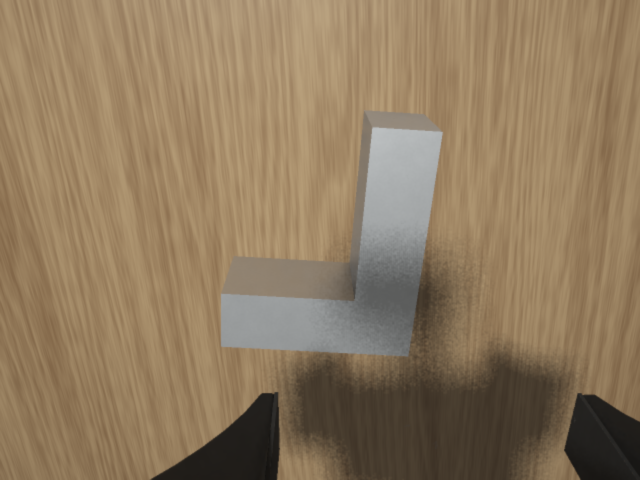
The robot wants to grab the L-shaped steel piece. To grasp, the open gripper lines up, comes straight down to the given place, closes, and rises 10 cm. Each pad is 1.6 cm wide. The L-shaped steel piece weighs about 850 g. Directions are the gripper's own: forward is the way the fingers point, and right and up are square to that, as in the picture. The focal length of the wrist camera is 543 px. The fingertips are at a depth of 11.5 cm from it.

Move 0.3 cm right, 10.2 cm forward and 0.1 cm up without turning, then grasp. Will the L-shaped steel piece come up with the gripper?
Yes.
